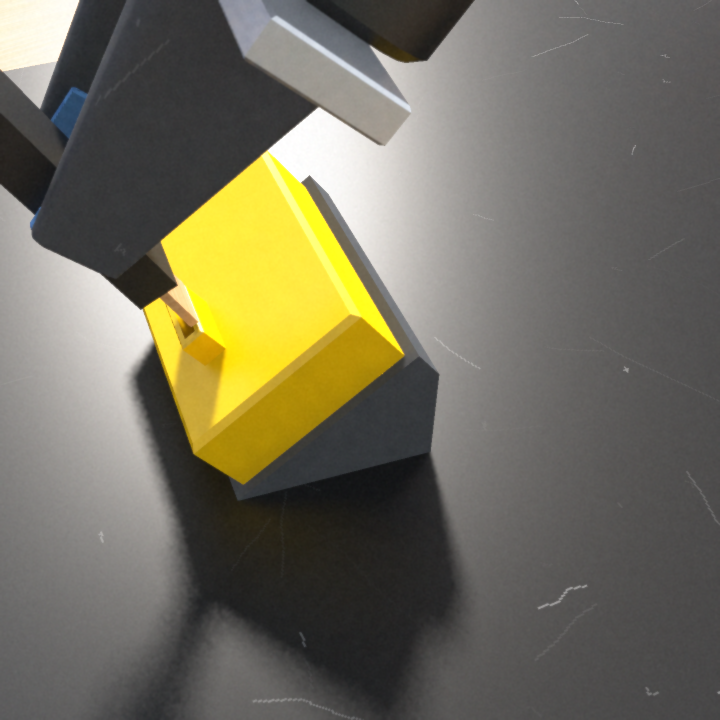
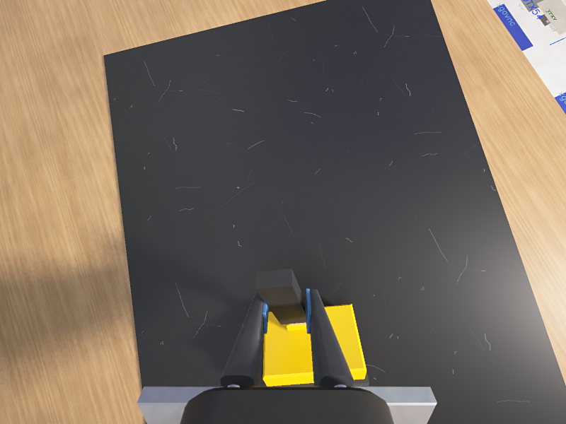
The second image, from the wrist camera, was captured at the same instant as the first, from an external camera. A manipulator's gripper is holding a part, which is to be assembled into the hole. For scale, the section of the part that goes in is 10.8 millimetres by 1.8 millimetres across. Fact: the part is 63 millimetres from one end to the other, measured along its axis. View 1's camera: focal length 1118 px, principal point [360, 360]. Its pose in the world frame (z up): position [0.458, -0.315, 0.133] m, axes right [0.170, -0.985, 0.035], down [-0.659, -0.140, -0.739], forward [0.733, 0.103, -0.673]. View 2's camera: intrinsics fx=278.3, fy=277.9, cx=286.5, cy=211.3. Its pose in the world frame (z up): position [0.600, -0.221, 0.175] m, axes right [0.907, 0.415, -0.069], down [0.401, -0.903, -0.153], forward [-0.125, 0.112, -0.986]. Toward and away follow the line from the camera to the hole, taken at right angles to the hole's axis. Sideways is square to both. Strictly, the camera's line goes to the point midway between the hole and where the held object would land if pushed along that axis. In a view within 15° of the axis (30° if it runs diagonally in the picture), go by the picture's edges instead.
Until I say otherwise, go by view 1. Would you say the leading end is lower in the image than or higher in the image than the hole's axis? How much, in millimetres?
Higher, 2.2 mm
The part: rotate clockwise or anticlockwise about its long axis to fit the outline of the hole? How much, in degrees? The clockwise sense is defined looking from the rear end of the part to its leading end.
Anticlockwise, 2°
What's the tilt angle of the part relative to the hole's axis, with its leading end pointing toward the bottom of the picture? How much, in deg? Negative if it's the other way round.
+5
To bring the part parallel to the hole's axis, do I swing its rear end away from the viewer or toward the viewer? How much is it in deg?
Away, 8°
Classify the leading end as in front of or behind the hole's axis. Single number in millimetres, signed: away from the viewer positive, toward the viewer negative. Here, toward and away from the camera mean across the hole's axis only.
-0.4
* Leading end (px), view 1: [187, 305]
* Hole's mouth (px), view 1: [182, 315]
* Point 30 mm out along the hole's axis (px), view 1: [66, 229]
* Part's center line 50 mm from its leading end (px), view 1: [14, 139]
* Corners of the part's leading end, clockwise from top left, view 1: [176, 289], [184, 284], [198, 322], [191, 326]
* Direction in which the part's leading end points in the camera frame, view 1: [0.41, 0.47, 0.78]
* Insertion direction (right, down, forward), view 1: [0.54, 0.46, 0.70]
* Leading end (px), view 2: [298, 323]
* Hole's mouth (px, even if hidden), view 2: [298, 320]
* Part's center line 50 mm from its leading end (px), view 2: [280, 290]
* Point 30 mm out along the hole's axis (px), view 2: [293, 295]
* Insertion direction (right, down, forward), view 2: [0.11, 0.72, 0.69]
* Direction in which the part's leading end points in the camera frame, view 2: [0.20, 0.61, 0.76]
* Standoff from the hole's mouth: 0.7 mm
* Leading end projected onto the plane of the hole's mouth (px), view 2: [298, 324]
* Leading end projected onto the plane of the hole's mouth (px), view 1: [190, 307]
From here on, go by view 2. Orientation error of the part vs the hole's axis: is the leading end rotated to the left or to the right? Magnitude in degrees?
Right, 6°
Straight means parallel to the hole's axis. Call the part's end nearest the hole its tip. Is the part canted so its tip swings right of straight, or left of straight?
Right
